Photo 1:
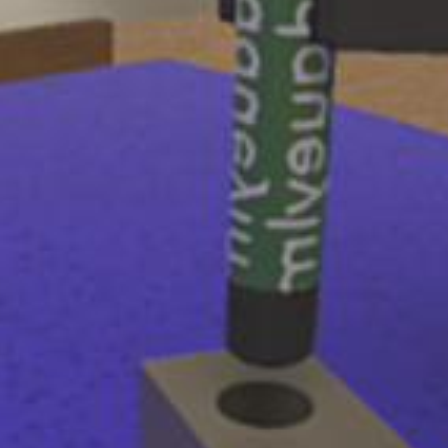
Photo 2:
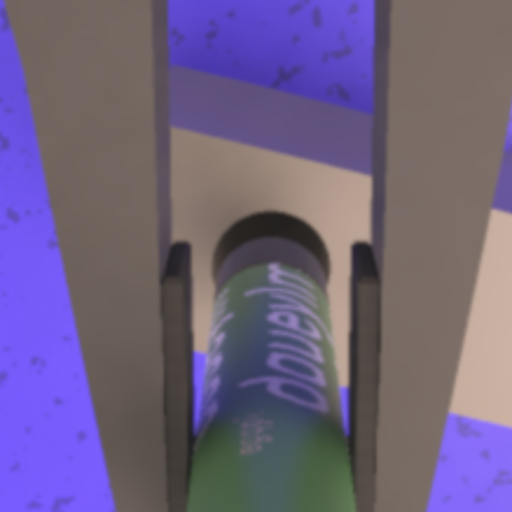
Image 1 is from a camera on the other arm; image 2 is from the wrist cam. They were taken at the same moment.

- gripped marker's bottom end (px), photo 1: (268, 351)
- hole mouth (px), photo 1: (265, 404)
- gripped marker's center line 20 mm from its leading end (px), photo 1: (277, 212)
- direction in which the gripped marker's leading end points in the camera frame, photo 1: [-0.01, 0.86, 0.51]
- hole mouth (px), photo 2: (271, 268)
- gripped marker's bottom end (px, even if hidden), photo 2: (271, 288)
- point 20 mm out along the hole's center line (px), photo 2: (271, 322)
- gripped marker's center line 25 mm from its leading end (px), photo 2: (271, 365)
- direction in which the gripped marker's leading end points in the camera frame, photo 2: [0.00, -0.42, 0.91]
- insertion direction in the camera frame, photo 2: [0.00, -0.42, 0.91]
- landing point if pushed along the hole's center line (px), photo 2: (270, 267)
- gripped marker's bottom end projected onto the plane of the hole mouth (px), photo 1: (265, 403)
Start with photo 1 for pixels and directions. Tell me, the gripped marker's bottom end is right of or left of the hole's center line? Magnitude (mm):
0 mm
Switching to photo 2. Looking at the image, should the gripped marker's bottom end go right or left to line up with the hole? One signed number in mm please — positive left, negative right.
0
